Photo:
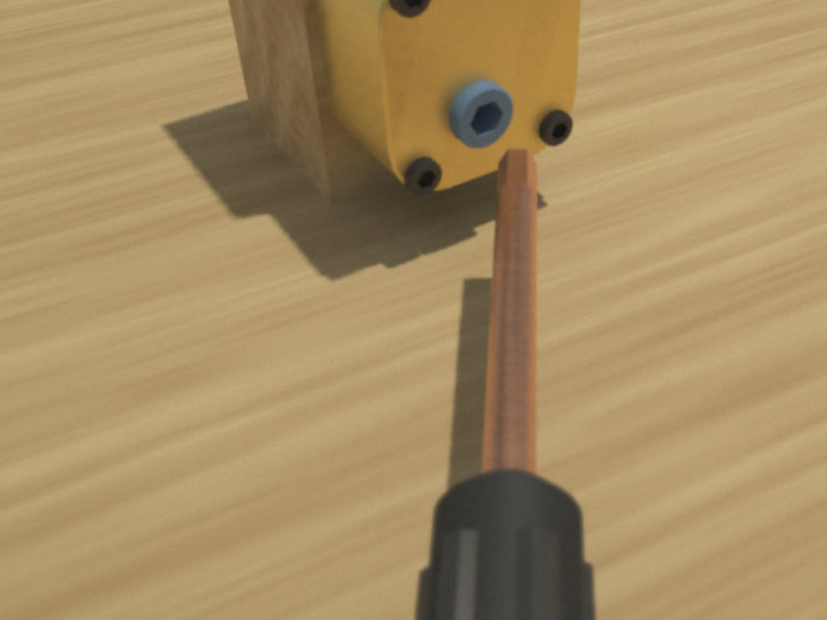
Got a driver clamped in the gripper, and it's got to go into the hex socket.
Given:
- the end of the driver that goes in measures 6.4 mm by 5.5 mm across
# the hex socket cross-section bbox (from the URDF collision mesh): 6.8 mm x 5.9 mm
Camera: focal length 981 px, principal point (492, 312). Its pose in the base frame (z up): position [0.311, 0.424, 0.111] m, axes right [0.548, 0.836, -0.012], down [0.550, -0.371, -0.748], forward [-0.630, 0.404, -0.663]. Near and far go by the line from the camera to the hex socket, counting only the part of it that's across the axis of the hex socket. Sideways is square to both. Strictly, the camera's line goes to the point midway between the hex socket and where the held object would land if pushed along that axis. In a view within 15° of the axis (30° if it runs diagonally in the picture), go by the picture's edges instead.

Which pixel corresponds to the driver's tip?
(517, 161)
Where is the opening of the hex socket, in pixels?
(486, 119)
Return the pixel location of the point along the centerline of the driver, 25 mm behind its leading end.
(514, 260)
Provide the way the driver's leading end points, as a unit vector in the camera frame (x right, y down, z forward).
[0.03, -0.69, 0.73]
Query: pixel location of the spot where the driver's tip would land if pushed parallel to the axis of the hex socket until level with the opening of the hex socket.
(481, 132)
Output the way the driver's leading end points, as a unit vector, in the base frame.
[-0.82, 0.58, 0.03]
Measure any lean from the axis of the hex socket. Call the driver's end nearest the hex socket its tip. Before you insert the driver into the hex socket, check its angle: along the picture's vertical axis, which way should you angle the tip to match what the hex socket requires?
Down
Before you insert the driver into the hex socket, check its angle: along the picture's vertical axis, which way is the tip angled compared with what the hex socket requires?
Up
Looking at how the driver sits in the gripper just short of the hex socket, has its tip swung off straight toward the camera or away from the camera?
Its tip has swung 23.9° away from the camera.
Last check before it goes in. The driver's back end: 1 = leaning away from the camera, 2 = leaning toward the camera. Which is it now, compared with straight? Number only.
2
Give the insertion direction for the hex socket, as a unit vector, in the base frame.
[-1.00, 0.00, 0.00]
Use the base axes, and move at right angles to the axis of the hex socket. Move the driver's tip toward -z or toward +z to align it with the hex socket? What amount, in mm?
+z, 2 mm
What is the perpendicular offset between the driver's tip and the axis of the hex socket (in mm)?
3 mm
